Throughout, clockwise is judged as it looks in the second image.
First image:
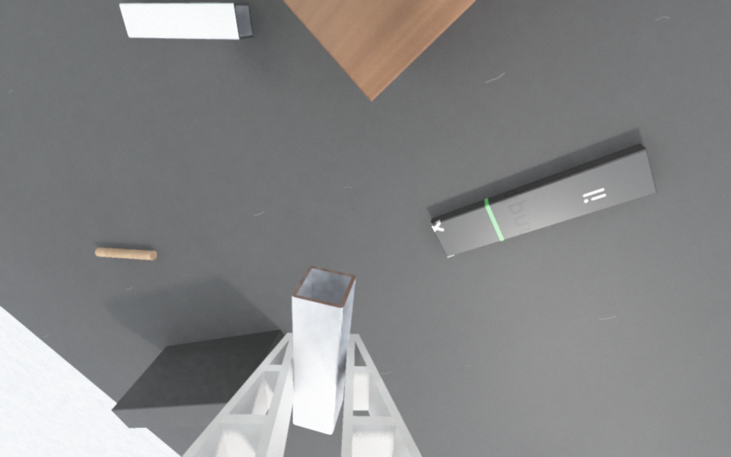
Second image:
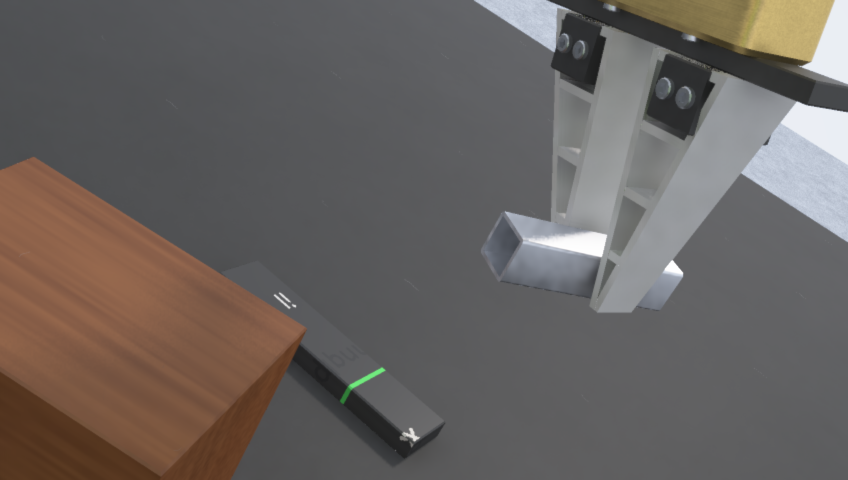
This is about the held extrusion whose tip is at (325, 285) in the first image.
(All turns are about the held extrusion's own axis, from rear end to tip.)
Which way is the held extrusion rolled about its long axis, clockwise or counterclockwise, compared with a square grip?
Clockwise
